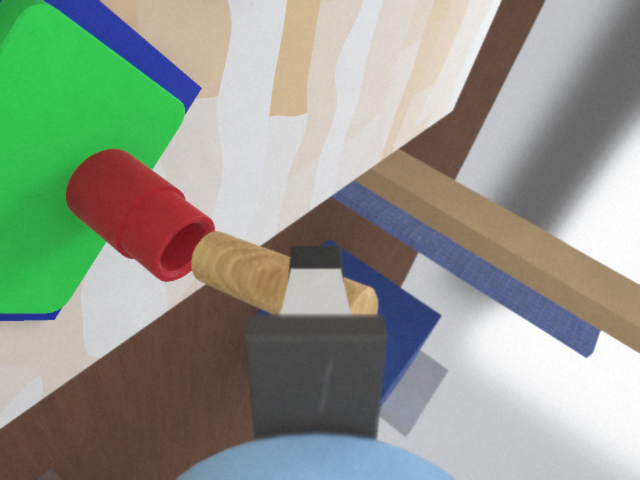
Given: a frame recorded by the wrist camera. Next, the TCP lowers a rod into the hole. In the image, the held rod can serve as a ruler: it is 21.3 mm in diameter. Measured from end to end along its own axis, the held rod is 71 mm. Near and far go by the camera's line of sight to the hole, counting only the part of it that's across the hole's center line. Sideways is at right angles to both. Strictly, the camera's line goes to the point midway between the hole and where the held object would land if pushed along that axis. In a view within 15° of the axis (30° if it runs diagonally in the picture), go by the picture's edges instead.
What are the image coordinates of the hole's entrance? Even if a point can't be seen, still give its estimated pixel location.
[186, 249]
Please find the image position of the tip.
[208, 255]
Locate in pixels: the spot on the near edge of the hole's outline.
[174, 240]
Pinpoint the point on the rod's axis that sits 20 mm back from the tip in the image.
[246, 270]
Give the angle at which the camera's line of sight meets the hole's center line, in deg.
59 deg
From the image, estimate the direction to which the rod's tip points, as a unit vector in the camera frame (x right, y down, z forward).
[-0.83, -0.28, 0.48]
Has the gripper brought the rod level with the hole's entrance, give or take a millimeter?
No
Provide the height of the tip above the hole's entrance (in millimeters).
14.1 mm
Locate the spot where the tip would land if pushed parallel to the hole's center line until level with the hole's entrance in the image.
[183, 236]
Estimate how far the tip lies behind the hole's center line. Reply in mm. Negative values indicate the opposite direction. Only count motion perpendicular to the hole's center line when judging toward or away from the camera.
-8.4
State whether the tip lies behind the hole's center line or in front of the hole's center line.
In front
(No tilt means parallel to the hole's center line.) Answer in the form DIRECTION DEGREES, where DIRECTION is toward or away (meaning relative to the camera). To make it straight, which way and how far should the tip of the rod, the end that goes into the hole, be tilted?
toward 13
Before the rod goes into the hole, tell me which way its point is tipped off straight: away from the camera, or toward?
Away
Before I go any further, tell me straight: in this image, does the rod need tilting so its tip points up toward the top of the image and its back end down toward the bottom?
Yes
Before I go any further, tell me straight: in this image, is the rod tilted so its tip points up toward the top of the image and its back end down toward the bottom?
No
